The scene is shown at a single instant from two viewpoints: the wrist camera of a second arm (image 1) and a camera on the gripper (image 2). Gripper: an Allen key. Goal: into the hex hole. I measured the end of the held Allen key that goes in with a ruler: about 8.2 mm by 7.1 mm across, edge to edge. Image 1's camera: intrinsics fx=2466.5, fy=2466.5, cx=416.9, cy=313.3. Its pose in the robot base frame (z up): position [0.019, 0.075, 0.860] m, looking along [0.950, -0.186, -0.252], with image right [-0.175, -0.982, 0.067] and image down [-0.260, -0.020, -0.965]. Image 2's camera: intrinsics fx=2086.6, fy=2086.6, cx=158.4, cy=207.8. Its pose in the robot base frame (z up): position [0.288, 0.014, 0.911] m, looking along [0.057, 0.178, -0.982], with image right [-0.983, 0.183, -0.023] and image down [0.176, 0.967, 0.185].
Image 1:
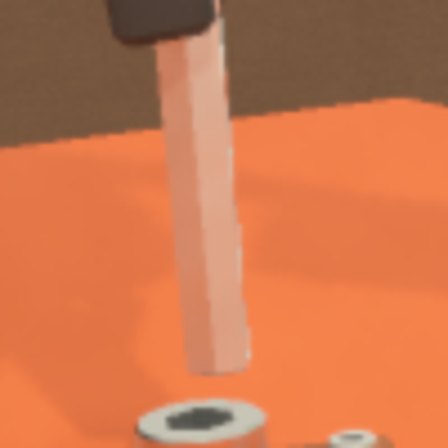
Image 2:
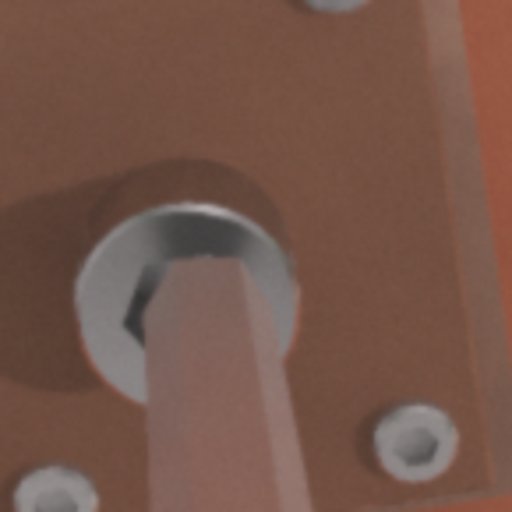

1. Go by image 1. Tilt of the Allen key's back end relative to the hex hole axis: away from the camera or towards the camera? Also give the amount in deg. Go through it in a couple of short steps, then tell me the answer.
If it were straight, the Allen key would be seen about 73° from end-on
It's seen about 72° from end-on
Its back end leans 73 - 72 = 1° towards the camera, so its tip points away from the camera
Answer: towards, 1 deg
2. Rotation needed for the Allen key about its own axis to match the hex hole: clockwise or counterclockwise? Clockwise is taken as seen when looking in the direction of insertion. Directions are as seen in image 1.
counterclockwise
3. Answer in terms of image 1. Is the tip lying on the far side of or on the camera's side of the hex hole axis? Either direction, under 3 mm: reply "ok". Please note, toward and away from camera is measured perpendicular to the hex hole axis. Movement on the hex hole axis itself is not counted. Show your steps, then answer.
Image 1: tip at (218, 367), hex hole at (199, 419)
Image 2: tip at (207, 308), hex hole at (187, 313)
Let g be the gap along the axis, d the offset away from image 1's camera, and s the offset to the right in image 1
s ≈ 2.8 mm
In image 1 it looks 5.7 mm out along the axis: 0.95 g + 0.31 d = 5.7
In image 2 it looks 1.3 mm across the axis (right is positive): -1.0 d - 0.08 s = 1.3
Solving: g = 6.5 mm, d = -1.5 mm
Answer: ok
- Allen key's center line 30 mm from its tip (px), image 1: (195, 114)
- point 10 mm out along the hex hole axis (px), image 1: (192, 337)
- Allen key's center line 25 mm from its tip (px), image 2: (227, 477)
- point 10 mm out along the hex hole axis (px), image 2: (190, 371)
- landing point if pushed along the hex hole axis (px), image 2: (205, 273)
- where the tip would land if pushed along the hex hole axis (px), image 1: (223, 420)
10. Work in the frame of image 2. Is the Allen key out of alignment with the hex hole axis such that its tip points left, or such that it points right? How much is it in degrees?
left, 1 deg
